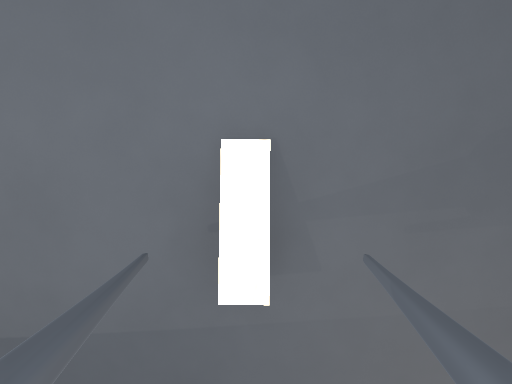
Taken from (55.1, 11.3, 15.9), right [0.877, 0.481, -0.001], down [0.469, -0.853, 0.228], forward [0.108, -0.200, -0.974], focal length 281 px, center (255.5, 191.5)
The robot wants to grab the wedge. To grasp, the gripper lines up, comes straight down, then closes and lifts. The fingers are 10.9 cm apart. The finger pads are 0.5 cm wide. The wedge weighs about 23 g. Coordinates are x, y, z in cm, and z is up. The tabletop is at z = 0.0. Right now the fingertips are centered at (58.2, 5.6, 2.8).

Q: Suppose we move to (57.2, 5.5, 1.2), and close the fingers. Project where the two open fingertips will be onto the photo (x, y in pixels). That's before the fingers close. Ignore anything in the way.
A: (142, 237) and (337, 238)

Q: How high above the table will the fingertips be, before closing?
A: 1.2 cm

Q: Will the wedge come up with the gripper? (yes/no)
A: yes

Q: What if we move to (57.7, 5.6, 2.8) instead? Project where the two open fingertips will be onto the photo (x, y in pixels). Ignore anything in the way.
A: (139, 252) and (355, 253)

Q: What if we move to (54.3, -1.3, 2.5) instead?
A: (33, 325) and (232, 326)

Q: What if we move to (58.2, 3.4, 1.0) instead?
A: (144, 273) and (330, 274)
